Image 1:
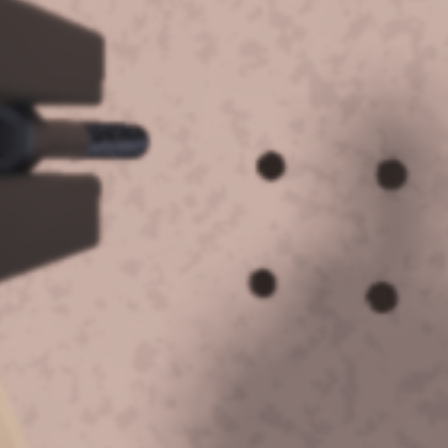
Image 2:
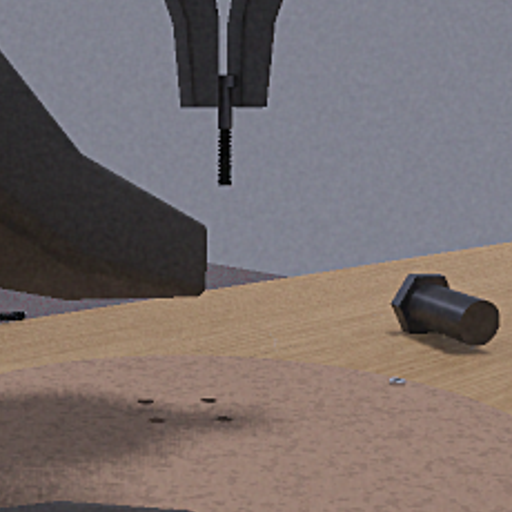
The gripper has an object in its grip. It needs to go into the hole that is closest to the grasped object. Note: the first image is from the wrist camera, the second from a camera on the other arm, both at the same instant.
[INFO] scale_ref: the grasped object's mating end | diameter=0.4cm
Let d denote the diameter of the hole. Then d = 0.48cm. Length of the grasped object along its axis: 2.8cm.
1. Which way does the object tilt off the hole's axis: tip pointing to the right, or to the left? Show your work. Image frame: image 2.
Tip at [224, 185]
20 mm back along its center line: [225, 106]
If it were straight, that would be at [228, 106]
The difference has a component of 3.4 px to the left
At about 3.88 px/mm, that's 3.4 / 3.88 = 0.9 mm
Its tail end leans asin(0.9 / 20) = 3° that way, so its tip points to the right
Answer: right
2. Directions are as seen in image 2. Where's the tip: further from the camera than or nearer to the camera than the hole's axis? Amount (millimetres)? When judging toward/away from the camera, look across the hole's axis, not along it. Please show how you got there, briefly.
Image 2: tip at [224, 185], hole at [208, 400]
Image 1: tip at [134, 141], hole at [270, 166]
Let g be the gap along the axis, d the offset away from image 2's camera, and s the offset to the right in image 2
s ≈ 1.4 mm
In image 2 it looks 56.7 mm out along the axis: 0.96 g + 0.27 d = 56.7
In image 1 it looks 14.4 mm out along the axis: 0.28 g + 0.94 d - 0.19 s = 14.4
Solving: g = 59.7 mm, d = -2.2 mm
Answer: nearer, 2.2 mm
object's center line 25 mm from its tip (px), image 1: [16, 138]
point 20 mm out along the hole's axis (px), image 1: [229, 161]
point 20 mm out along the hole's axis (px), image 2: [212, 330]
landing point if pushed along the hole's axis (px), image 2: [213, 402]
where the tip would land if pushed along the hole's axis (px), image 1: [286, 161]
